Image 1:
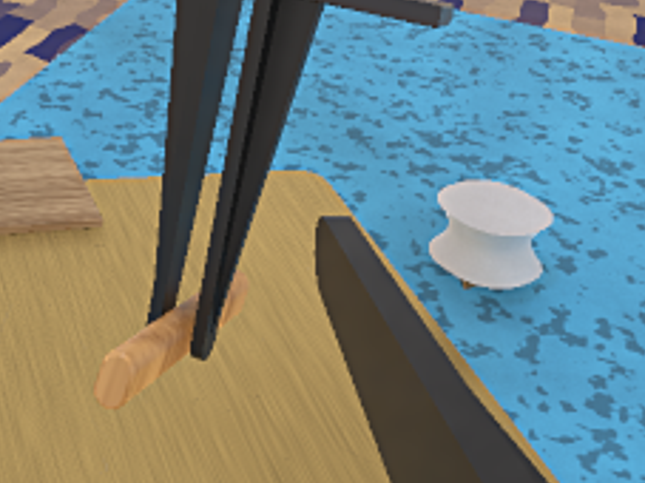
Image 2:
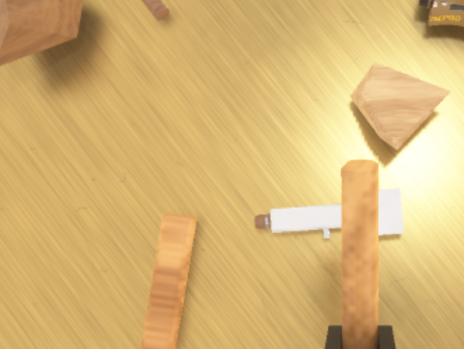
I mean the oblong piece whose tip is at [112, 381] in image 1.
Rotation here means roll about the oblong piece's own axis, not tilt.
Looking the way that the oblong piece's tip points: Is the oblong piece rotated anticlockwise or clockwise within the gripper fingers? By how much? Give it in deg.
8 degrees anticlockwise

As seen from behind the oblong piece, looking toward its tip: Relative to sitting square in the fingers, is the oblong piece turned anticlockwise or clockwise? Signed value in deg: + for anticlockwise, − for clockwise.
8

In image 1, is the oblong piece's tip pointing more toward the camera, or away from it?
toward

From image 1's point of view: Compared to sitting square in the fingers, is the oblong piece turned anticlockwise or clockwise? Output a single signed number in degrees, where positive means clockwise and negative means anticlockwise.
8

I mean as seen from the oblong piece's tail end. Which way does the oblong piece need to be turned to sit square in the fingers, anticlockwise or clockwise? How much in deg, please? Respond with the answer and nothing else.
8 degrees clockwise
